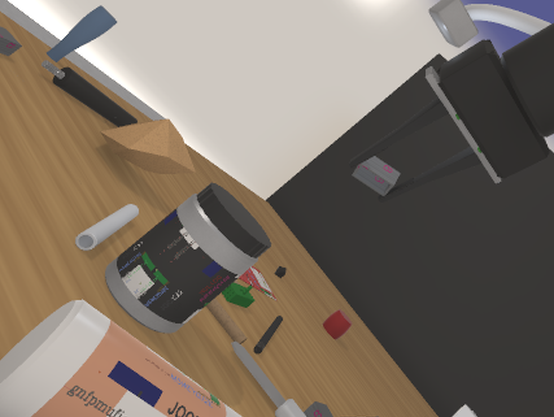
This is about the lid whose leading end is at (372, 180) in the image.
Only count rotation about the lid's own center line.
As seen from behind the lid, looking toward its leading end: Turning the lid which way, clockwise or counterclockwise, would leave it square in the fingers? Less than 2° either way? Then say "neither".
counterclockwise
